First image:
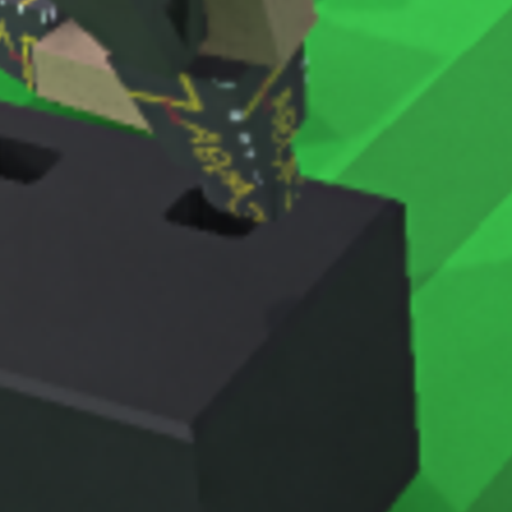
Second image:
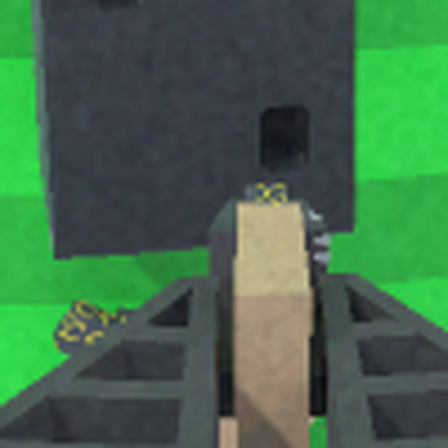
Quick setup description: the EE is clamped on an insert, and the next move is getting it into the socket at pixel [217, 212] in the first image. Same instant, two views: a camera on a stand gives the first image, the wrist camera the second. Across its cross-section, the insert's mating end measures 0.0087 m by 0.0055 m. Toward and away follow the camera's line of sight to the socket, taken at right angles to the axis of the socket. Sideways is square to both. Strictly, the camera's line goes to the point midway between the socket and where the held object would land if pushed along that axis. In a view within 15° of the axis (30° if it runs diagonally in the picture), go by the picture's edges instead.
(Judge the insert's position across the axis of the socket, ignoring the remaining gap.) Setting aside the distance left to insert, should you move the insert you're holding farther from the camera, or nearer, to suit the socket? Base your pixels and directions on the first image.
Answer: Farther
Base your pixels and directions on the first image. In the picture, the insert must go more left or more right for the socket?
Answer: More left
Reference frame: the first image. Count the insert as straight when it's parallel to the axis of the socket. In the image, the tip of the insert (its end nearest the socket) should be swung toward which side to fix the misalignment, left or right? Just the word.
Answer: left
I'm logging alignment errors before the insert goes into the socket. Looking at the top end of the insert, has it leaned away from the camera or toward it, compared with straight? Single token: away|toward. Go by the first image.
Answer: toward
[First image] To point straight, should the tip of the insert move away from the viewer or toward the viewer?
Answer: toward
